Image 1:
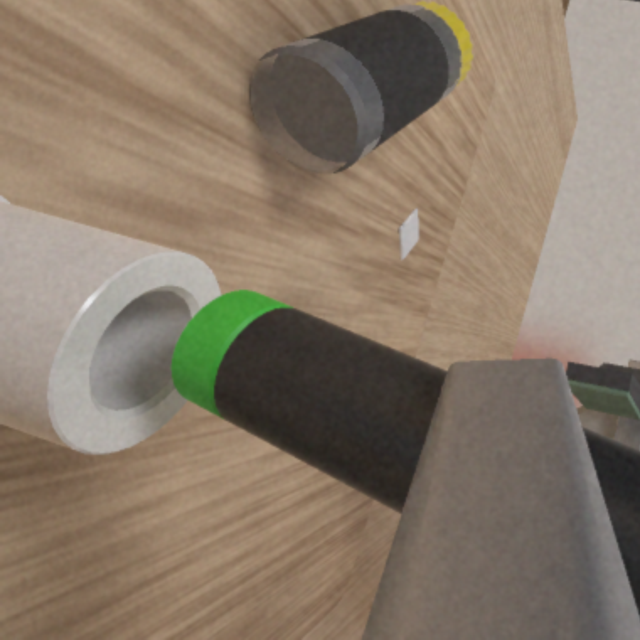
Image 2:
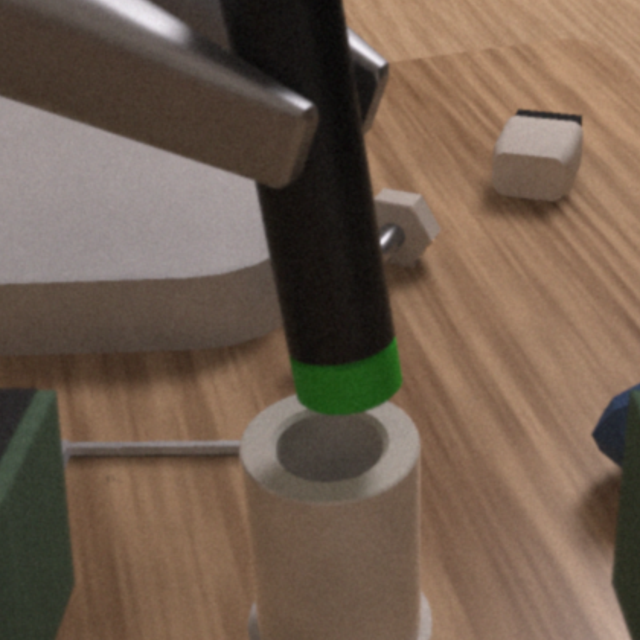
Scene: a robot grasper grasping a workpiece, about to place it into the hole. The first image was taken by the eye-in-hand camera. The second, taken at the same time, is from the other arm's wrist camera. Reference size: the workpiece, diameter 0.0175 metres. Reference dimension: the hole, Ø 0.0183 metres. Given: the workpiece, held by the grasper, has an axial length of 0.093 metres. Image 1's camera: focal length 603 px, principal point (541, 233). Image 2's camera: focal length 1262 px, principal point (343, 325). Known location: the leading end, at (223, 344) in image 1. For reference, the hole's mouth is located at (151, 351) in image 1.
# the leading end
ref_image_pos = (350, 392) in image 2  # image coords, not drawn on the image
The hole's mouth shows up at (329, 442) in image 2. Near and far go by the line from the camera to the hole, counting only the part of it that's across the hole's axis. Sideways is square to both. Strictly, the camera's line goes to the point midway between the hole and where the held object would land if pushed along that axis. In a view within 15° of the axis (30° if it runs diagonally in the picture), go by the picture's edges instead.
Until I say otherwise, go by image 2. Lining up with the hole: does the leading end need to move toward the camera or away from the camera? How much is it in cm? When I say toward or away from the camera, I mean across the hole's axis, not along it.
0.00 cm
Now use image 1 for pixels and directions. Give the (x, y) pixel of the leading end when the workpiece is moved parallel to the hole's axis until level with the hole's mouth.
(164, 326)
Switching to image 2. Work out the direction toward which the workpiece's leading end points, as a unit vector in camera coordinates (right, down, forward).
[0.16, 0.90, 0.40]
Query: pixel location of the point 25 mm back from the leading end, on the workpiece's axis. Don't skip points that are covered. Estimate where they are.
(325, 250)
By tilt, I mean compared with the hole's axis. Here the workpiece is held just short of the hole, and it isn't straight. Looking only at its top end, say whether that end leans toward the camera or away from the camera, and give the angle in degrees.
Away from the camera, 10°
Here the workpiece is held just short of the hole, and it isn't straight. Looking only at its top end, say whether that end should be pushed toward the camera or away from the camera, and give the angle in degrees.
Toward the camera, 10°
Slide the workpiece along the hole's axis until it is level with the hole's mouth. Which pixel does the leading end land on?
(352, 440)
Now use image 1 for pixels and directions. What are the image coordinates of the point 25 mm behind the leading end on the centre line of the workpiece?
(354, 405)
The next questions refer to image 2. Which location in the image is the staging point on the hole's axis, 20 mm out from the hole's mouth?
(323, 345)
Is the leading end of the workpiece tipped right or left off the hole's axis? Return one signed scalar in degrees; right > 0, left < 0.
7
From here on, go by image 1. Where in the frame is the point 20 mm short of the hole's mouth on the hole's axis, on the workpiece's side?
(269, 388)
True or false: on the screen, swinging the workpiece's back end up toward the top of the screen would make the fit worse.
False
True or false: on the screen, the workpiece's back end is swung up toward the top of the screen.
False
